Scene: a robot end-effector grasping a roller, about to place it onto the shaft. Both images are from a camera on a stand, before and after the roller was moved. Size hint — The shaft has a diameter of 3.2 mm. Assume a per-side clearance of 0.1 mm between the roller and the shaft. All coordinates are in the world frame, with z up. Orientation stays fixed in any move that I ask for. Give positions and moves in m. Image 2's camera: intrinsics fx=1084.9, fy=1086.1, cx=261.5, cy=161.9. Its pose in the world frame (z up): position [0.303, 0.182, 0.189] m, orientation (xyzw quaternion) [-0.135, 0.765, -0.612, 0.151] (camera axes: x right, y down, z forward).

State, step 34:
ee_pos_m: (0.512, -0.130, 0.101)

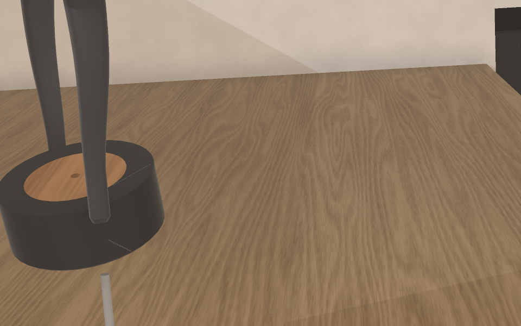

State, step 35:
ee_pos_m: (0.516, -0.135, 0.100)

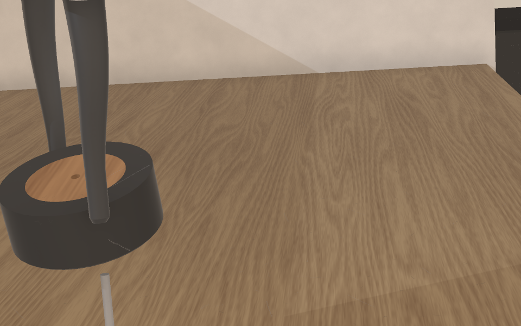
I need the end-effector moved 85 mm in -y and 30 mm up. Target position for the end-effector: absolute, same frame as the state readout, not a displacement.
(0.516, -0.220, 0.130)

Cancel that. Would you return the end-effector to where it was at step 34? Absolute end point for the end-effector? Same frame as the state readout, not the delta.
(0.512, -0.130, 0.101)
